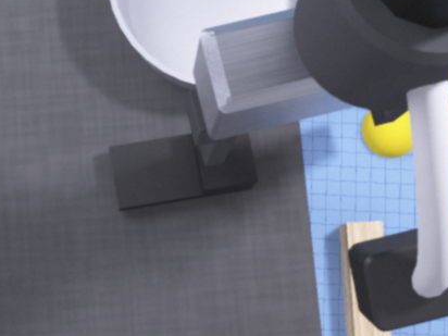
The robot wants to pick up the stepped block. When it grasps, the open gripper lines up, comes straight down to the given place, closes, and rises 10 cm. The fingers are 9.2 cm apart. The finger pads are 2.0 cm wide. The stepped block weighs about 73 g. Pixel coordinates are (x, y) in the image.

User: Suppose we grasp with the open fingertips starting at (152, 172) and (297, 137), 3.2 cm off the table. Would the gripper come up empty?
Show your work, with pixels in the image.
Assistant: Way in: clear.
The fingers overlap it by 0.5 cm from their tips.
Width at the pads: 3.4 cm
Once gripped, the pads press on it head-on.
Weight: about 73 g
Center of mass: (195, 164), 1.8 cm horizontally from the middle of where it's gripped
The pads can hold that.
Answer: No.
